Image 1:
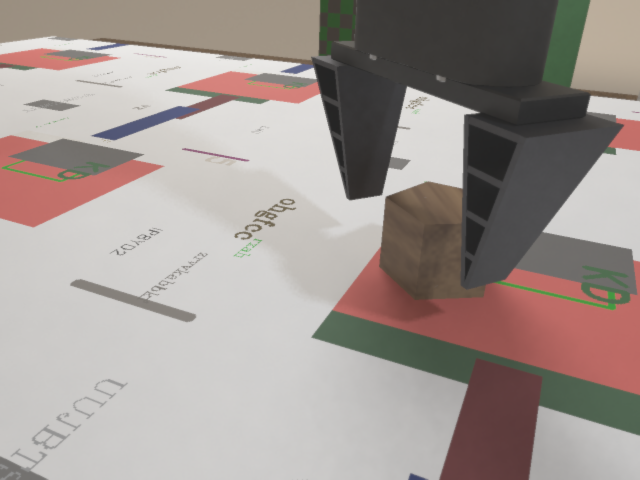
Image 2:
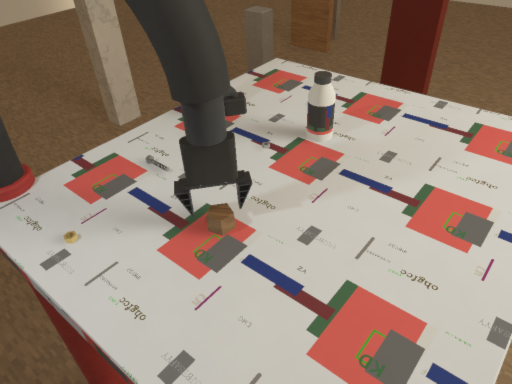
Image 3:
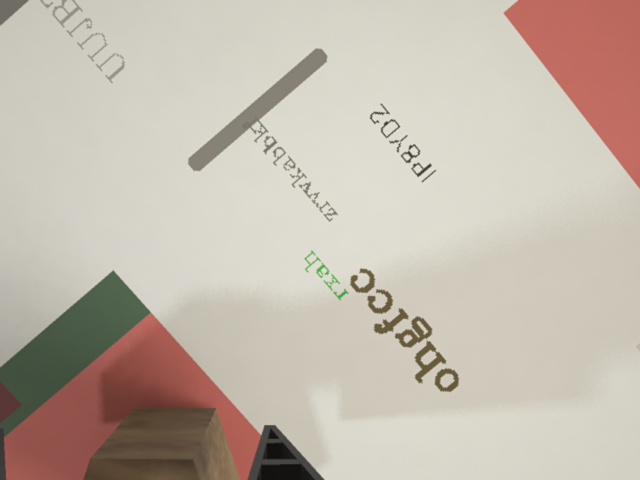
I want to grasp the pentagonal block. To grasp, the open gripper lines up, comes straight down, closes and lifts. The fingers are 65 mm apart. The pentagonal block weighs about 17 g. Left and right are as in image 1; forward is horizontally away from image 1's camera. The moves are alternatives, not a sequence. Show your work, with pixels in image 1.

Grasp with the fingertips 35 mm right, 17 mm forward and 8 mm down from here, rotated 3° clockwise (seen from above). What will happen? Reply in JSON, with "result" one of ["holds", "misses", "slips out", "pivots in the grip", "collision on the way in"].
Open fingertips: (448, 200) and (565, 276)
Their height above the table: 13 mm
Way in: clear.
The fingers overlap it by 15 mm from their tips.
They meet a corner or a slope.
That's too steep for friction to hold.
Answer: {"result": "slips out"}

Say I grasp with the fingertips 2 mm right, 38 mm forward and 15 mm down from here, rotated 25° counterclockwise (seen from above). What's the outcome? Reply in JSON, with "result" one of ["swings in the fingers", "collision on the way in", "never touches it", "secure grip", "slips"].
Open fingertips: (338, 203) and (475, 251)
Their height above the table: 5 mm
Way in: a finger hits the pentagonal block at (484, 203).
Answer: {"result": "collision on the way in"}

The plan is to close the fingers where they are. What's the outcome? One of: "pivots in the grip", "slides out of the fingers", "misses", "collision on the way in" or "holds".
Open fingertips: (366, 198) and (480, 280)
Their height above the table: 21 mm
Way in: clear.
The fingers overlap it by 7 mm from their tips.
Width at the pads: 30 mm
Once gripped, the pads press on it about 20° from head-on.
Weight: about 17 g
Center of mass: (439, 239), 13 mm horizontally from the middle of where it's gripped
The pads can hold that.
Answer: holds
